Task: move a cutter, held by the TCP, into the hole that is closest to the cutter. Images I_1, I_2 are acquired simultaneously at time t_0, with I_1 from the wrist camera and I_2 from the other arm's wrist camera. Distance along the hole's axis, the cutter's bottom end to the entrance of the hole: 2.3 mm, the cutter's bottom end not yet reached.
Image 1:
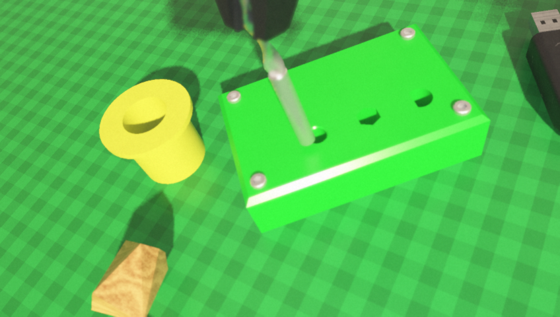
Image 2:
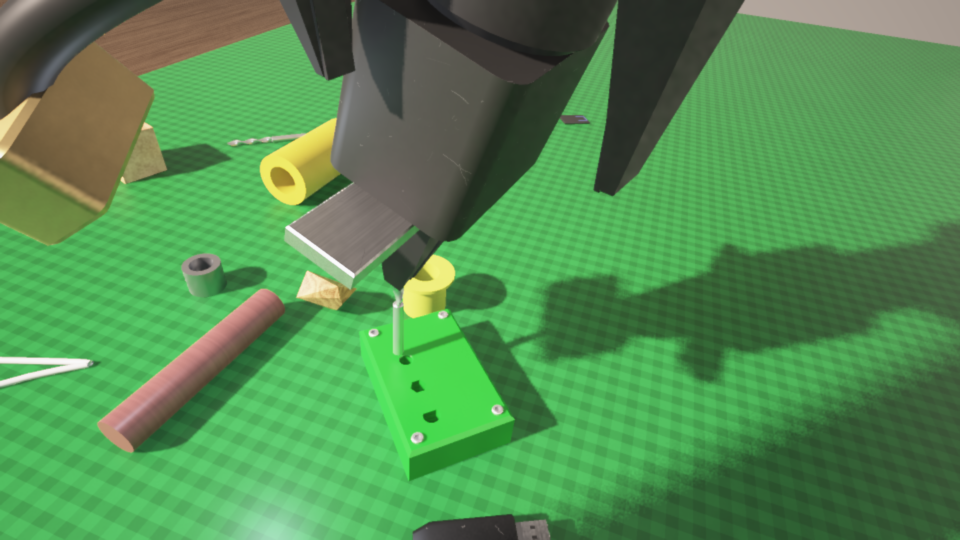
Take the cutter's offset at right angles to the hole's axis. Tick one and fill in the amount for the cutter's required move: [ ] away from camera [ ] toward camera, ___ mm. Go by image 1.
Away from camera, 3 mm

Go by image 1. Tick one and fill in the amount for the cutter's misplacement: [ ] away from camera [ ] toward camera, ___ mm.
Toward camera, 3 mm

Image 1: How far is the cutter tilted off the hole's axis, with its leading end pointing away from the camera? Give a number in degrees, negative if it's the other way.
-2

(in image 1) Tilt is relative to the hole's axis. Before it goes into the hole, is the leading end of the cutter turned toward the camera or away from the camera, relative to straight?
toward

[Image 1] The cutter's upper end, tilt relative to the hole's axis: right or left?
left
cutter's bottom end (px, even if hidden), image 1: (307, 140)
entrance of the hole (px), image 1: (317, 134)
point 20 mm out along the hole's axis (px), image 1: (305, 87)
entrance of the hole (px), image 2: (406, 359)
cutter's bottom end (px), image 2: (398, 352)
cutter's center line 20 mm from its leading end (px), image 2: (398, 317)
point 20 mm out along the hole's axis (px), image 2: (405, 327)
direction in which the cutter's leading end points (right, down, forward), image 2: [-0.09, 0.84, 0.54]
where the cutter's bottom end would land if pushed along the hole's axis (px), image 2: (398, 355)
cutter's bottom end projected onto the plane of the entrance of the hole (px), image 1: (308, 144)

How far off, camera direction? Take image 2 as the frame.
2 mm too far from the camera.
